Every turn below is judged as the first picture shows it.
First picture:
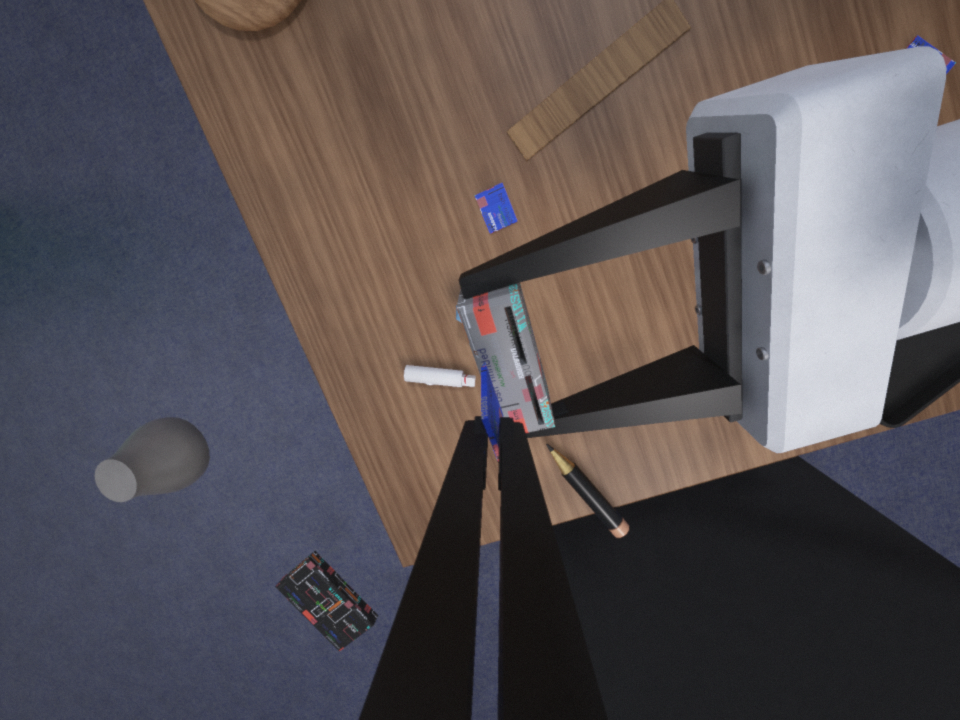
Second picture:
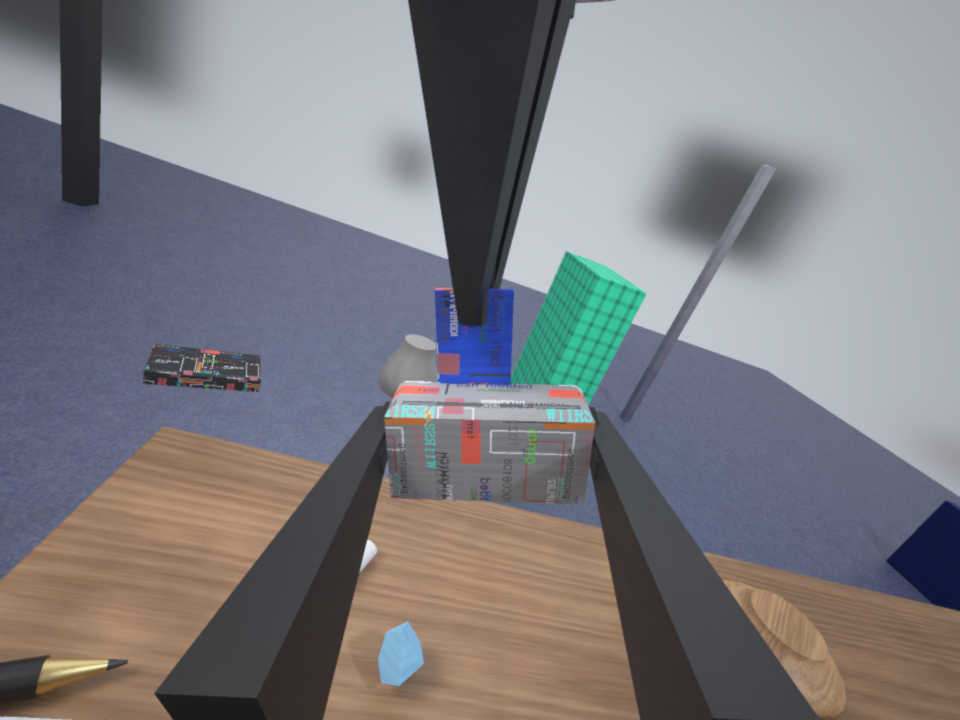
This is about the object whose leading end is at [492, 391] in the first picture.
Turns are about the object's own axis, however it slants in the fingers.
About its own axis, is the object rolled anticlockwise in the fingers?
Yes
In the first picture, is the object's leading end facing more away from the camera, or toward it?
Away
